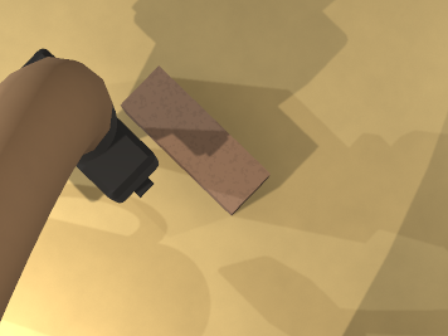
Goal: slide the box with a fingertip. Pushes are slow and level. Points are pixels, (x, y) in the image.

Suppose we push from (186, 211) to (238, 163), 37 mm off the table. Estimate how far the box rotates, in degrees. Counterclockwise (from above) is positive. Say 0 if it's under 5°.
29
